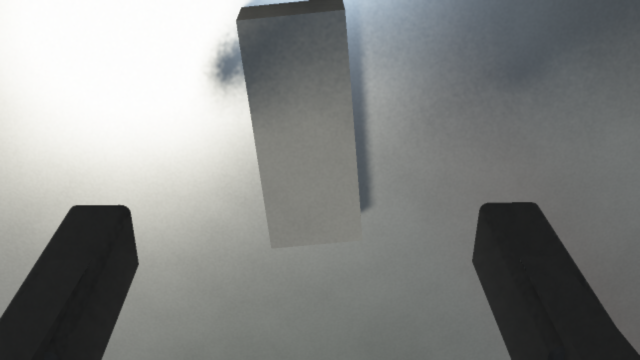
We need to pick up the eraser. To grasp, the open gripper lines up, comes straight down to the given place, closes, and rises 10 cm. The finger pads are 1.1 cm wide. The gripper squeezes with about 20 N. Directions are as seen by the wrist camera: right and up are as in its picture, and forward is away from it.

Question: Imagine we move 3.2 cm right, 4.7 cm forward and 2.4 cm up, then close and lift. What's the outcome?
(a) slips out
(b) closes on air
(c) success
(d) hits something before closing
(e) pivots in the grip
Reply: d

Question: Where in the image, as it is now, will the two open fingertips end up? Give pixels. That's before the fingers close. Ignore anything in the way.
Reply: (316, 123) and (556, 122)

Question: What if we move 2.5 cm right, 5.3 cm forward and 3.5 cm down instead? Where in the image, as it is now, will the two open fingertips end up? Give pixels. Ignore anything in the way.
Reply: (290, 352) and (522, 349)

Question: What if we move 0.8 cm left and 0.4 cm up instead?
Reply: (92, 213) and (432, 211)

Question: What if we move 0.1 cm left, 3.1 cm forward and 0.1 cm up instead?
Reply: (172, 222) and (439, 220)
